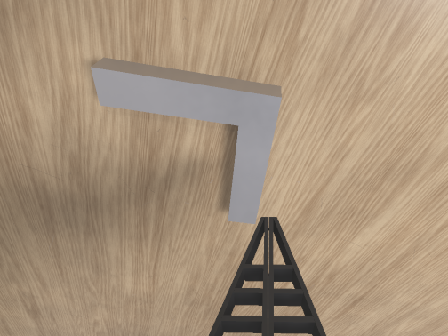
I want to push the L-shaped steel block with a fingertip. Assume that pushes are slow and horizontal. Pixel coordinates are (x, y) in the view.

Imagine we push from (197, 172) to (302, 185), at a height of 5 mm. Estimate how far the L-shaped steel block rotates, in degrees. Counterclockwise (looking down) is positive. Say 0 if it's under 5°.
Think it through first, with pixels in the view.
In the view, it goes mostly right.
The center of mass is at (221, 136).
The push's line passes below the center of mass.
Pushing right, below the center of mass, turns it counterclockwise.
Answer: 40
